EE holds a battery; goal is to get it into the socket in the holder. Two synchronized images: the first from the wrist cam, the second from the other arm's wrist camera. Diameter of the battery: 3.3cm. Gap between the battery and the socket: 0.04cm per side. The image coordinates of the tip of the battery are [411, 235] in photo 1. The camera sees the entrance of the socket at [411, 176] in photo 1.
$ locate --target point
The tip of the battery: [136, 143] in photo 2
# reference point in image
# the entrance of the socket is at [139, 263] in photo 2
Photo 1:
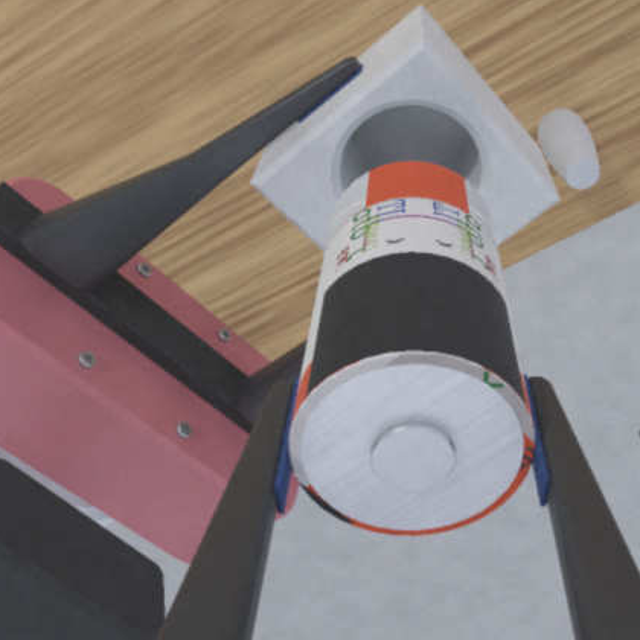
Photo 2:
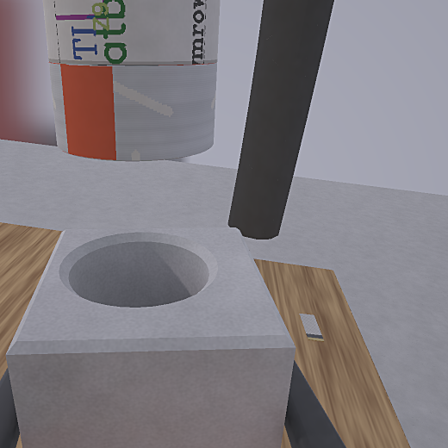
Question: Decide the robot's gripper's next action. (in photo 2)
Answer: It's lined up and straight, so guide it straight in.
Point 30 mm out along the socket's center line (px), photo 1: [411, 237]
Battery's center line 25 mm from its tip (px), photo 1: [412, 303]
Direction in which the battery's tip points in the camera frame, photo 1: [-0.05, -0.49, 0.87]
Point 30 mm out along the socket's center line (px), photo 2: [136, 139]
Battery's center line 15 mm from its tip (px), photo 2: [134, 68]
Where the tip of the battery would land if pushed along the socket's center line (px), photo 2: [139, 263]
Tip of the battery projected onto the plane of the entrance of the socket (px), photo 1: [411, 176]
